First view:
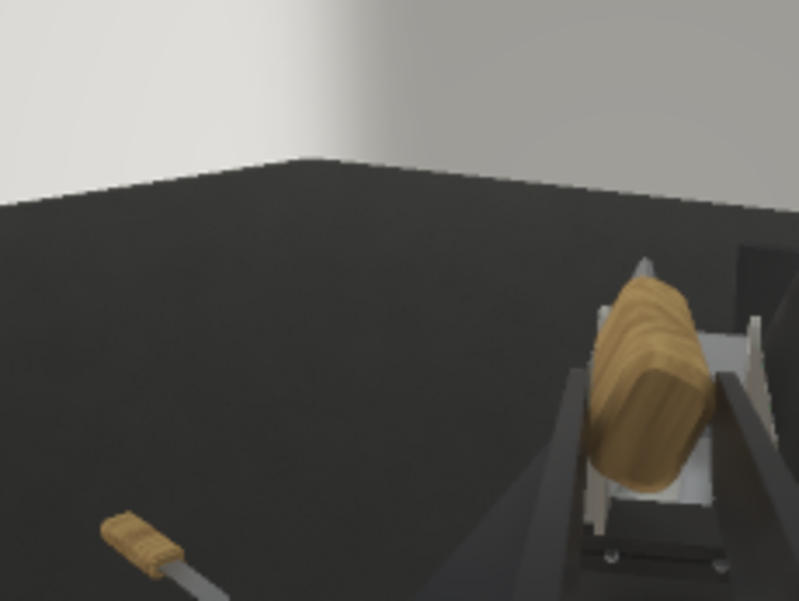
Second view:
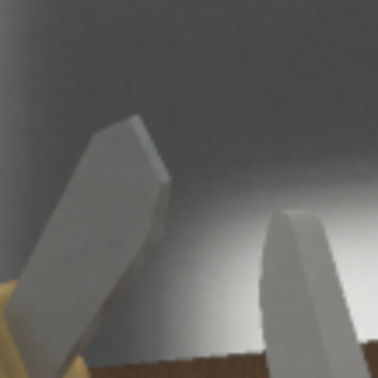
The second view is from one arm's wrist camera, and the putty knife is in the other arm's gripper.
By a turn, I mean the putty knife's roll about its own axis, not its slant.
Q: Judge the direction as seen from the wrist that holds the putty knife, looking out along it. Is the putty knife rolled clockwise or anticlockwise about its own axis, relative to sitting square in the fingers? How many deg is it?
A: clockwise, 26°

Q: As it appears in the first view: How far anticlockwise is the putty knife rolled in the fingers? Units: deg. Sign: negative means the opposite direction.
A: -26

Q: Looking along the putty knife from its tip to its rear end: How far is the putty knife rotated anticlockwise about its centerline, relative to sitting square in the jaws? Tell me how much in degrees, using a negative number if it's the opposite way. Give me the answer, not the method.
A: 26
